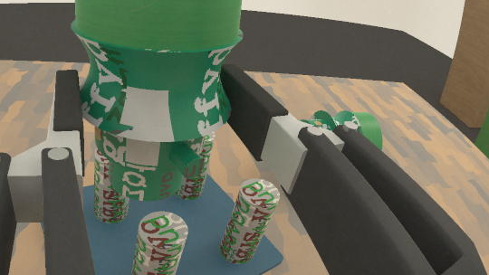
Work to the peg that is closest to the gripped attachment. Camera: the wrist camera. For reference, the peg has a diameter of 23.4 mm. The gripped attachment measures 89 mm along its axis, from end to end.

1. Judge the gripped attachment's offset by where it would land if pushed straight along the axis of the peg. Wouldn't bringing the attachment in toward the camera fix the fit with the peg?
Yes

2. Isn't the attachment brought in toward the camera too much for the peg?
No

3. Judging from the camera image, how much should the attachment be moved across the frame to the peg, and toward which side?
11.6 mm toward the right
